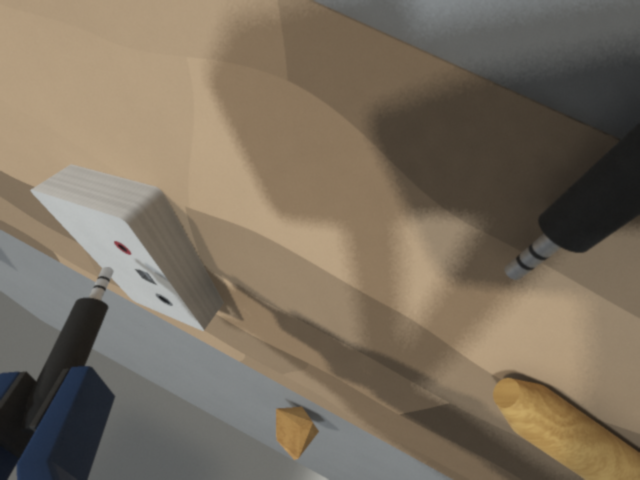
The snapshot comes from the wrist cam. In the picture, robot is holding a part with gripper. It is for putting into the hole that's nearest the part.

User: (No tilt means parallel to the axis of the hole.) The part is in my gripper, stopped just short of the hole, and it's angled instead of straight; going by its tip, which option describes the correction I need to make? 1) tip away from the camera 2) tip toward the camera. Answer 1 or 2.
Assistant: 2

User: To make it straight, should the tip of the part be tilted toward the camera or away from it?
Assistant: The tip should be tilted 23° toward the camera.

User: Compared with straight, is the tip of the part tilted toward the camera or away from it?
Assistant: The tip is tilted 23° away from the camera.

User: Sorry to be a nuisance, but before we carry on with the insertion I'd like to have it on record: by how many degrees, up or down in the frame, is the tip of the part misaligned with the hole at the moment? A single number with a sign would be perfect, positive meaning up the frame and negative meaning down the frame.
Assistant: +18°

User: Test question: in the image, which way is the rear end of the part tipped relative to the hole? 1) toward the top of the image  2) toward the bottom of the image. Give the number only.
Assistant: 2

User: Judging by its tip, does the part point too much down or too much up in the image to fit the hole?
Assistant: up

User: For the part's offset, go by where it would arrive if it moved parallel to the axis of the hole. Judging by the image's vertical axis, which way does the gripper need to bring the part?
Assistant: Up

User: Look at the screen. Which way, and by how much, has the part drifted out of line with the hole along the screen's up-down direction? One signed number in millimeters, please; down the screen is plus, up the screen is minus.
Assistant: +1.8 mm

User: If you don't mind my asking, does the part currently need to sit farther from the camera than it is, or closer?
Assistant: farther

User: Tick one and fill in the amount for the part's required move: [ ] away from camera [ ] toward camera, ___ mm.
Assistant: Away from camera, 1.9 mm

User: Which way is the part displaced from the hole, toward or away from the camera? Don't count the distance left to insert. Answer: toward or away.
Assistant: toward
